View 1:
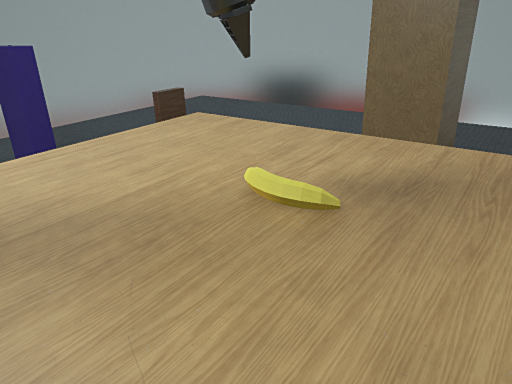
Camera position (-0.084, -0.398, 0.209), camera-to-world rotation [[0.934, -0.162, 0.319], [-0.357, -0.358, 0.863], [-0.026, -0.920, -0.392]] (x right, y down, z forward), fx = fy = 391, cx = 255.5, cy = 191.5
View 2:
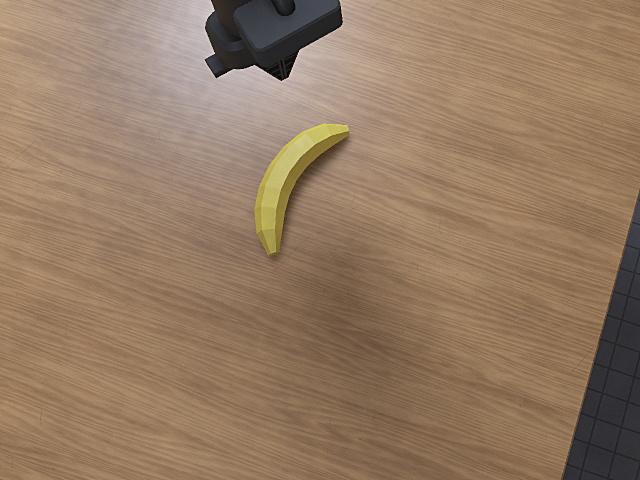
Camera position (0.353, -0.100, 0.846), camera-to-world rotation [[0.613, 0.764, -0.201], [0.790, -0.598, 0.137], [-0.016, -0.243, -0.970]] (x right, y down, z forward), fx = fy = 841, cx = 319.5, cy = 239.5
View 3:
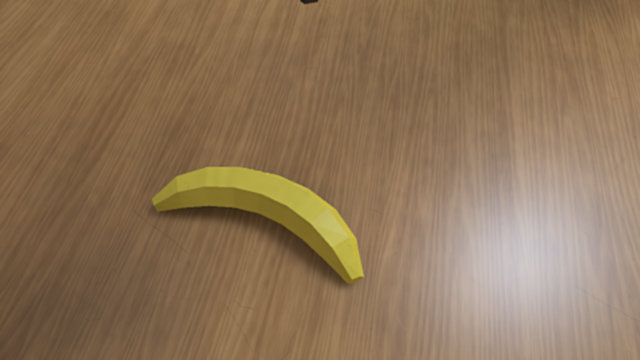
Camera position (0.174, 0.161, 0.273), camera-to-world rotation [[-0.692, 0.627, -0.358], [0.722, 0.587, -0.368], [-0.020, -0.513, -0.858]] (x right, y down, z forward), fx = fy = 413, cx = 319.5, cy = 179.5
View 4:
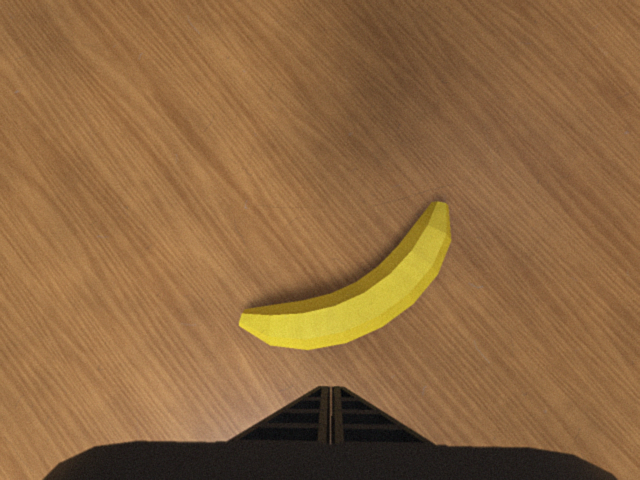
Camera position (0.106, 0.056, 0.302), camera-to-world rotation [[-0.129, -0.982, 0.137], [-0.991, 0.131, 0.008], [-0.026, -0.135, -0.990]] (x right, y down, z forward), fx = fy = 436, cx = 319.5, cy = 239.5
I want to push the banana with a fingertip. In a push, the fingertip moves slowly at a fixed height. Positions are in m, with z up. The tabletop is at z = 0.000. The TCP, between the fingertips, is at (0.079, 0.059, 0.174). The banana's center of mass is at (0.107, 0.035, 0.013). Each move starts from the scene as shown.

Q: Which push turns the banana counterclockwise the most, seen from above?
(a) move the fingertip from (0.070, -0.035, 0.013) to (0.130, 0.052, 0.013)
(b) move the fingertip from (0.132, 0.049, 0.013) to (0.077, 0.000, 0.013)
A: (a)
